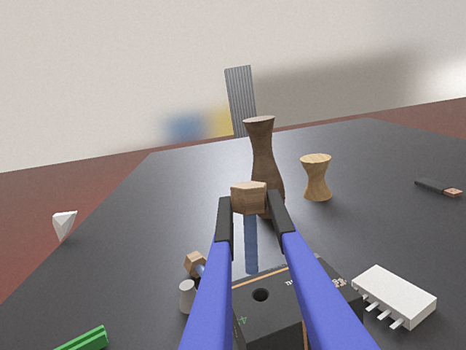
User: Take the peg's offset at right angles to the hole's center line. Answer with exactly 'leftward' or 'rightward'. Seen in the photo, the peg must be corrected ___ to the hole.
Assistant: rightward
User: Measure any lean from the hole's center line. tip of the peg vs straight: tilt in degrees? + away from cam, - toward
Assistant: -9°
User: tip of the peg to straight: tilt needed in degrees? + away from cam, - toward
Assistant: +9°
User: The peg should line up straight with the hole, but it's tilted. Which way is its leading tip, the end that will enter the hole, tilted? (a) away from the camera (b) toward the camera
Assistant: b
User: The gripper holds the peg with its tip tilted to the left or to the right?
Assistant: The tip is tilted to the left.
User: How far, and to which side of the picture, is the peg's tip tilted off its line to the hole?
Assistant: 6° to the left
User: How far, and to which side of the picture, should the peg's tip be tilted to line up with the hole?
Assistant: 6° to the right
